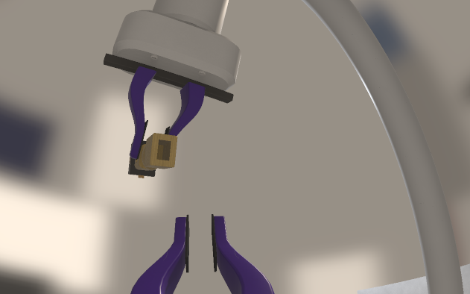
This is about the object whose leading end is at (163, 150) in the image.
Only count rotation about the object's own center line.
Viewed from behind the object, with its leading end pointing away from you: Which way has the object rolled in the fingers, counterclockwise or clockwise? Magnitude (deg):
clockwise, 8 deg
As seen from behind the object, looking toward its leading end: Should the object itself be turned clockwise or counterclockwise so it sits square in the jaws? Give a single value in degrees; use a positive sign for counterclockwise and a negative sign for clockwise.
+8
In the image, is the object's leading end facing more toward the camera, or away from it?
toward
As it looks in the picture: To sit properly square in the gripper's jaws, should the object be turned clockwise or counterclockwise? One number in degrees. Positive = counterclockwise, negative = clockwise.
-8
